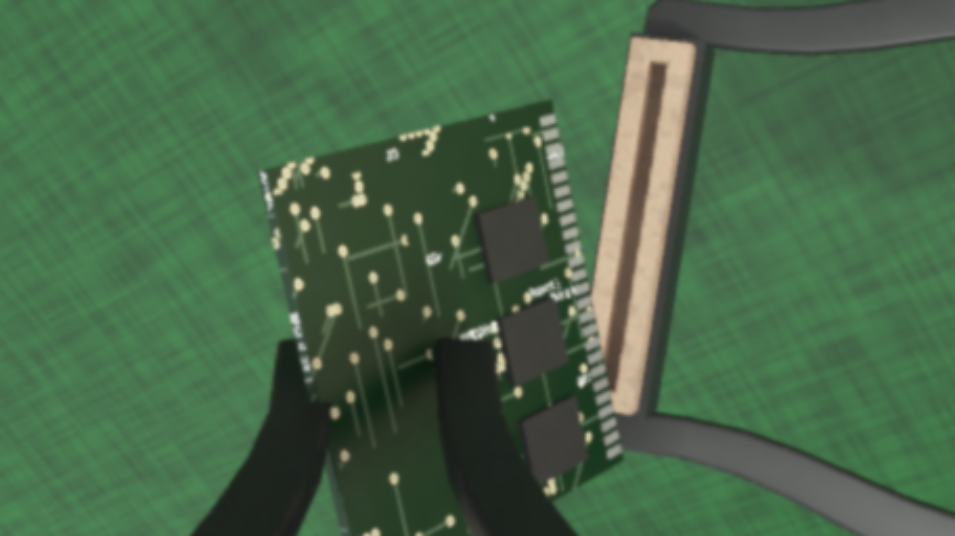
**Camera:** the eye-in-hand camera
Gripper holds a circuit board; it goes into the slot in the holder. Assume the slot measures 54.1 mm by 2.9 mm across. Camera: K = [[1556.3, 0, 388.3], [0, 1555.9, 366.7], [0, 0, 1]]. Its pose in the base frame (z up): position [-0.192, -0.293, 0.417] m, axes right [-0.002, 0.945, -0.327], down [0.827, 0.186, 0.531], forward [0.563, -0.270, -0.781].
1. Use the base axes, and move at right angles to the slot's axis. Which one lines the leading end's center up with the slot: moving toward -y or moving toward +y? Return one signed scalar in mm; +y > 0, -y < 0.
0.3
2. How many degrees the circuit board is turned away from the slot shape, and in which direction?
17° counterclockwise
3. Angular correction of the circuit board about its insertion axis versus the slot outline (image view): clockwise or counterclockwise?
clockwise
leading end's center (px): (584, 283)
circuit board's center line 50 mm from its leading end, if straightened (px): (509, 301)
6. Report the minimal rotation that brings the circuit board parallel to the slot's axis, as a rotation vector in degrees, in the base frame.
[-19, -15, -10]
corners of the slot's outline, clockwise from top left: (649, 60), (667, 62), (615, 391), (597, 388)
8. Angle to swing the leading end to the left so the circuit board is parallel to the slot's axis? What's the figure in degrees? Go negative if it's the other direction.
23
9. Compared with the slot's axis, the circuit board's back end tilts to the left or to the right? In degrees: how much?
left, 23°
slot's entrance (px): (631, 228)
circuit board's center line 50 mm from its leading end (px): (356, 377)
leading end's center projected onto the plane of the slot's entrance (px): (621, 274)
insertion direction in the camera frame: [0.29, -0.09, 0.95]
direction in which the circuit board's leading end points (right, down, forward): [0.64, -0.26, 0.73]
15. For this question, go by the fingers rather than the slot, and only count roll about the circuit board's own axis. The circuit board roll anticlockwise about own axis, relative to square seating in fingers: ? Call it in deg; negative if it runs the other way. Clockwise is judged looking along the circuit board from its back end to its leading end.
17
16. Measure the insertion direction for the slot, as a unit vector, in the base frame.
[0.46, 0.00, -0.89]
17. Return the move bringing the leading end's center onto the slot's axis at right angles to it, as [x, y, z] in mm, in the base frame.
[-6.9, 0.3, -3.6]
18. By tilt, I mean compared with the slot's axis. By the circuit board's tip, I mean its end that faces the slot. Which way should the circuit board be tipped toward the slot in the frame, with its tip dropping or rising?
dropping
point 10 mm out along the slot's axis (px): (622, 228)
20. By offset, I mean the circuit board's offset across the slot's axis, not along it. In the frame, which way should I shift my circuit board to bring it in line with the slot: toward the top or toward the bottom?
top
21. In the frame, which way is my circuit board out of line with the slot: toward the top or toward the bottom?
bottom
